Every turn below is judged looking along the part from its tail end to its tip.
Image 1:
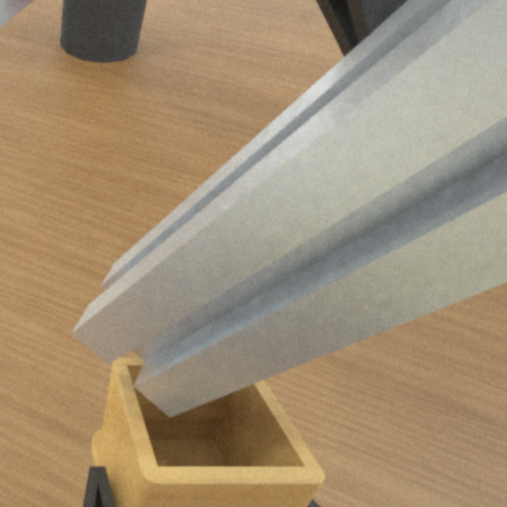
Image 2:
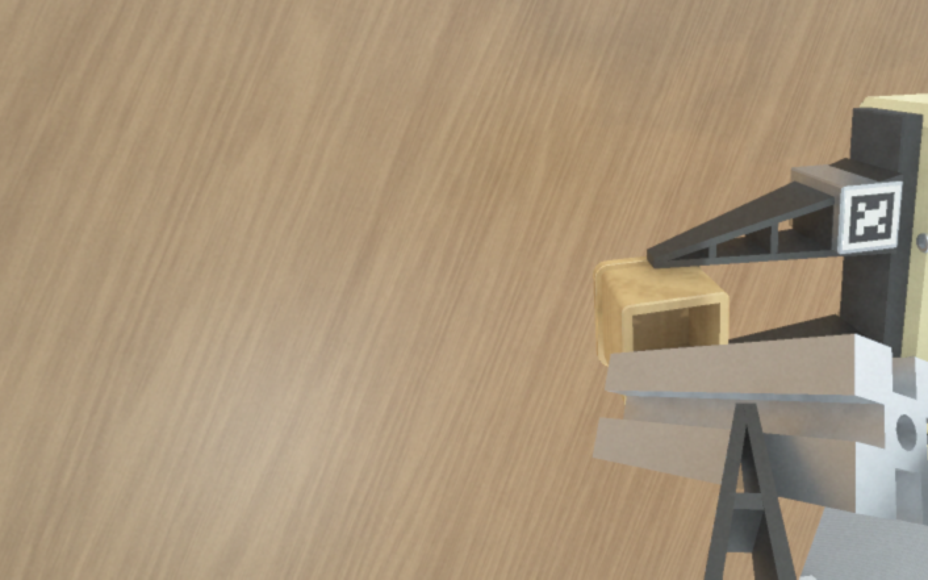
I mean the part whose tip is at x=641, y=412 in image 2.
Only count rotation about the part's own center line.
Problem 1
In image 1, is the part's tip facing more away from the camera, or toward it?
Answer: away
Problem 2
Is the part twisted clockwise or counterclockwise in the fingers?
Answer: clockwise
